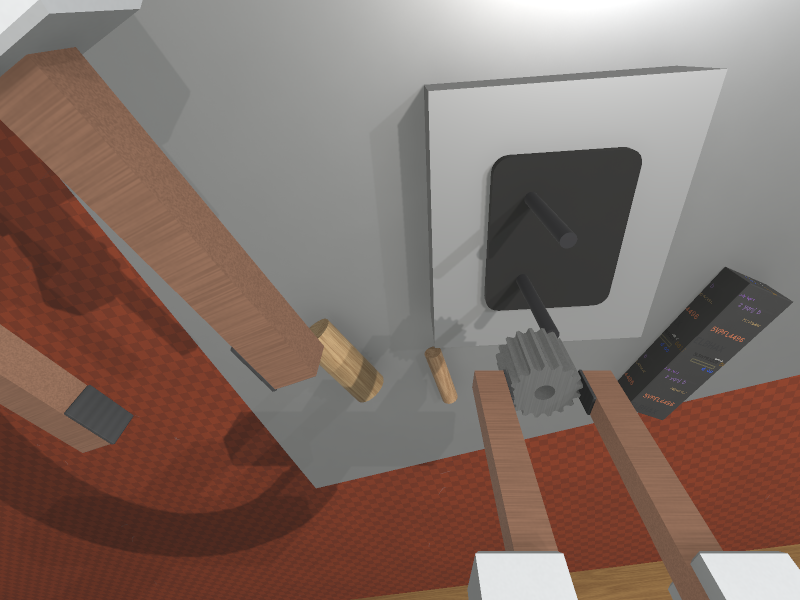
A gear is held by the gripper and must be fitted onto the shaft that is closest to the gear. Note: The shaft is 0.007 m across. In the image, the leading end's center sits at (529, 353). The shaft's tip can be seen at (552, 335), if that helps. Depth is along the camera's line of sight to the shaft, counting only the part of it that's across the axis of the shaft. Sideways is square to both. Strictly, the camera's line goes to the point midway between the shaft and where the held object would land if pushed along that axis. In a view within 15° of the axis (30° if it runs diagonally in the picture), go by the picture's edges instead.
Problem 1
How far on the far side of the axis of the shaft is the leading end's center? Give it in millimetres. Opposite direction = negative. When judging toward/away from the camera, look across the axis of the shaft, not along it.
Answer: -10

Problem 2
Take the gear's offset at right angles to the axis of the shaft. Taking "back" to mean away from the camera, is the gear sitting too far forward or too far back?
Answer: too far forward

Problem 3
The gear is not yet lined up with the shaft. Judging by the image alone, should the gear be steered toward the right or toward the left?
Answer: Toward the right
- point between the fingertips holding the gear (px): (539, 377)
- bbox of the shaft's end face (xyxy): [544, 329, 559, 341]
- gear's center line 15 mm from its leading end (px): (539, 378)
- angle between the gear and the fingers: 0°
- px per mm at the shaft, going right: 2.2
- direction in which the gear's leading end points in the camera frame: [0.00, -0.56, 0.83]
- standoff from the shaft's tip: 17 mm
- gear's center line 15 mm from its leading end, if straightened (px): (539, 378)
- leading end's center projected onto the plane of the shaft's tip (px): (519, 330)
